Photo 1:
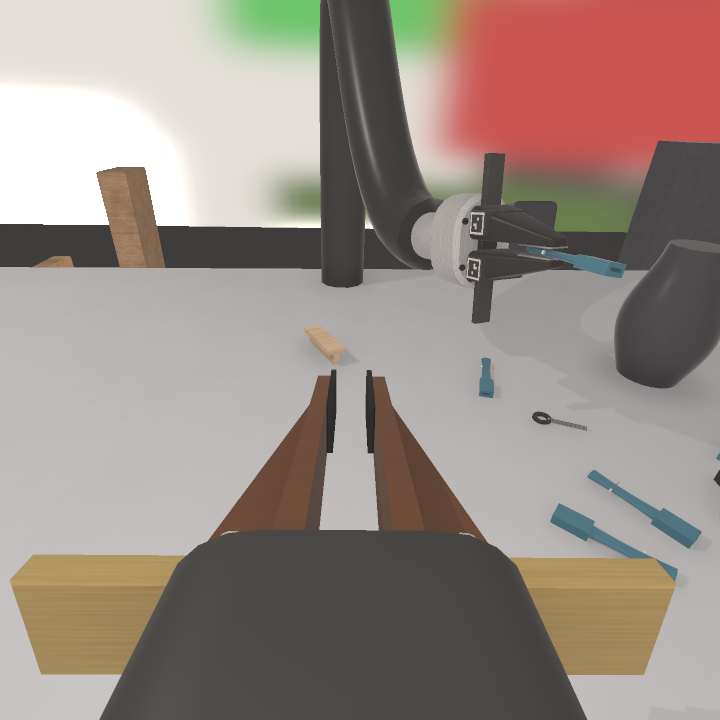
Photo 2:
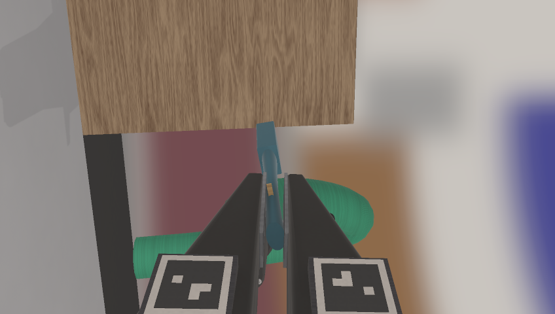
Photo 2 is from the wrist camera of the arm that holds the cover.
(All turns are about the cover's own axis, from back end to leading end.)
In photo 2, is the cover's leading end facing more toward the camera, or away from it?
Away
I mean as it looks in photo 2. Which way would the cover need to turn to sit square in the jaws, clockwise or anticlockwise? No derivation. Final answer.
Clockwise
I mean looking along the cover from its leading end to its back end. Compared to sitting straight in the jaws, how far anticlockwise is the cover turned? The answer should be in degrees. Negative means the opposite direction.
-11
